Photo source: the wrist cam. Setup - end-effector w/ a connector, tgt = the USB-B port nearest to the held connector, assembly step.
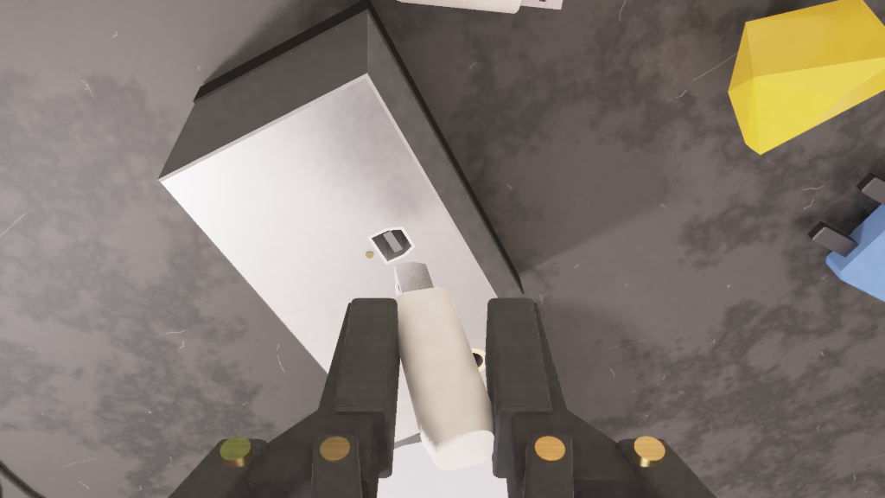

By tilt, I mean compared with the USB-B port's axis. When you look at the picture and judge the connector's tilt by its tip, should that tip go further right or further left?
The tip should go further right.

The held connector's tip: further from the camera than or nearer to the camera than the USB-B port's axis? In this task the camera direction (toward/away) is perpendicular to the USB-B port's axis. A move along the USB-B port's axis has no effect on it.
nearer

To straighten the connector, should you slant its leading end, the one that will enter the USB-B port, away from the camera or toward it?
away

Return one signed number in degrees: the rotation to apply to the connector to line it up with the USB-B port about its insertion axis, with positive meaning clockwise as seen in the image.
-26

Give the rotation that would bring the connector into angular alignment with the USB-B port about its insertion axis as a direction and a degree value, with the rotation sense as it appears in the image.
anticlockwise 26 deg

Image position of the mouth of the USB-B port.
(392, 243)

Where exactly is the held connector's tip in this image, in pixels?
(410, 274)

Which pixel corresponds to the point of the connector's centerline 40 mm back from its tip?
(453, 411)

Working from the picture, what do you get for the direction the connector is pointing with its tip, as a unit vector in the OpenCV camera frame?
[-0.23, -0.60, 0.76]

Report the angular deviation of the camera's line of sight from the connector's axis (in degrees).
42°

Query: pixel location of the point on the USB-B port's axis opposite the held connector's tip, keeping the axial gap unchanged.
(394, 282)

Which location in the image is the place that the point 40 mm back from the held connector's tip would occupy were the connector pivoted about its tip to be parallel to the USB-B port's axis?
(420, 410)

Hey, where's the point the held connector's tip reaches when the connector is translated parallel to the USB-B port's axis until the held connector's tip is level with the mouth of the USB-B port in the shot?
(407, 236)

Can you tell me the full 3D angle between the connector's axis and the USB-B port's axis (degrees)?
9°
